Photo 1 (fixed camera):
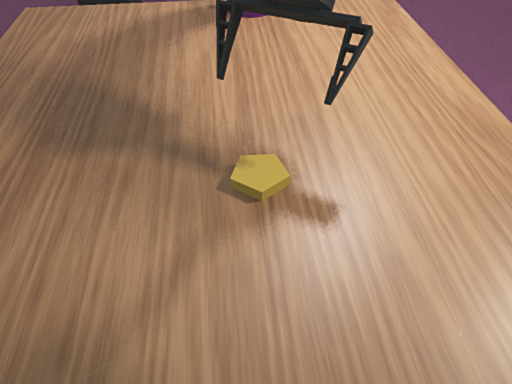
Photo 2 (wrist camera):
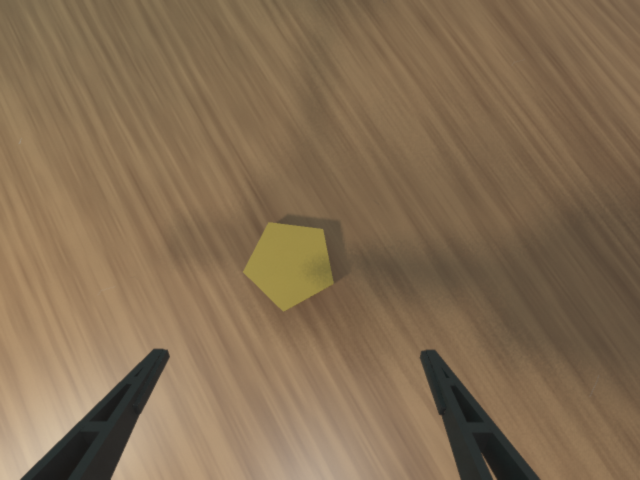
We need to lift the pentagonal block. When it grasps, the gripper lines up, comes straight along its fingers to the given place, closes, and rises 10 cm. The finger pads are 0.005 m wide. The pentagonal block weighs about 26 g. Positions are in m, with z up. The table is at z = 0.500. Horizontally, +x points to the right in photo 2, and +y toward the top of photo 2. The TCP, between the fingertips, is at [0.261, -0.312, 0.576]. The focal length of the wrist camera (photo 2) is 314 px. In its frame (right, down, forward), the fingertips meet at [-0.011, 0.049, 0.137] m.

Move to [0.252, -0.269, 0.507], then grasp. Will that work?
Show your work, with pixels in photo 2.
Open fingertips: [208, 269] and [370, 270]
Their height above the table: 0.007 m
Way in: clear.
The fingers overlap it by 0.008 m from their tips.
Width at the pads: 0.058 m
Once gripped, the pads press on it about 5° from head-on.
Weight: about 26 g
Center of mass: [291, 264]
The pads can hold that.
Answer: Yes.

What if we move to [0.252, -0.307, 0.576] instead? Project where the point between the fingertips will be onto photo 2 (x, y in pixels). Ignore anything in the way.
[274, 341]

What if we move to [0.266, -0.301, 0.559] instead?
[307, 324]

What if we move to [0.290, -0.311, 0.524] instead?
[350, 336]

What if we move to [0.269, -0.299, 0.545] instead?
[313, 318]
